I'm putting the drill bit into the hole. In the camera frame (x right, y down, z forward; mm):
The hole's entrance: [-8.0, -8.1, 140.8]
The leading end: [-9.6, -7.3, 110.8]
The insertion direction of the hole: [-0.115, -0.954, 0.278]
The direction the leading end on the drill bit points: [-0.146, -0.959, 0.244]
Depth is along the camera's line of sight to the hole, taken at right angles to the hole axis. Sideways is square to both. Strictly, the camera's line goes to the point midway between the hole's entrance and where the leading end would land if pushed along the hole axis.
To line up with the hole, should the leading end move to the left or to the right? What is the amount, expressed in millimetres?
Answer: right, 4 mm

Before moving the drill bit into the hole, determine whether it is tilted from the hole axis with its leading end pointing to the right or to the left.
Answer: left

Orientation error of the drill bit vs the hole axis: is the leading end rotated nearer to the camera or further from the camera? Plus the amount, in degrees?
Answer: nearer, 2°

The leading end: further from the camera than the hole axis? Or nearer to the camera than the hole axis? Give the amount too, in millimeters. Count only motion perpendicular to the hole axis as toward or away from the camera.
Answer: nearer, 29 mm
